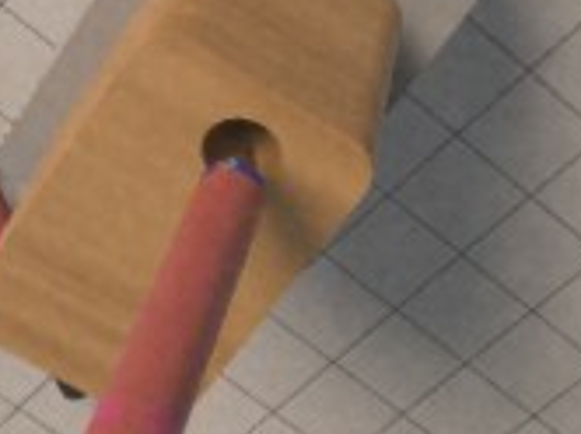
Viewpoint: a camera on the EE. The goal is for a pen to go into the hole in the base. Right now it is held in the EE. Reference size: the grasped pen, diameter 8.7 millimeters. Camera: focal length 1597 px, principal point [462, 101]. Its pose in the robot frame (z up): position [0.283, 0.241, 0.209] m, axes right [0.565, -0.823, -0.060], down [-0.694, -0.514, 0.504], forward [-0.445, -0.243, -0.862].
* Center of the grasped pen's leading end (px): [249, 152]
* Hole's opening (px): [241, 153]
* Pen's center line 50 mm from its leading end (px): [162, 365]
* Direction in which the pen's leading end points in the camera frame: [0.05, -0.40, 0.91]
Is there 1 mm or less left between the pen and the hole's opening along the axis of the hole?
Yes
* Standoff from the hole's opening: 0.2 mm
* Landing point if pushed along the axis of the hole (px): [249, 151]
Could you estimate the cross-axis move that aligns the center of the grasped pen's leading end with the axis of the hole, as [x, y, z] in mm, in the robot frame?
[-0.9, 0.6, 0.0]
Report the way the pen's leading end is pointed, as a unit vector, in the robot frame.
[-0.10, -0.06, -0.99]
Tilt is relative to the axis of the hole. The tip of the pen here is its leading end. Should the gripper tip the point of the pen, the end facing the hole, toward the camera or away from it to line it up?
Toward the camera
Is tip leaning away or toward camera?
away
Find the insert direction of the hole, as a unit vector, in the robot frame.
[0.00, 0.00, -1.00]
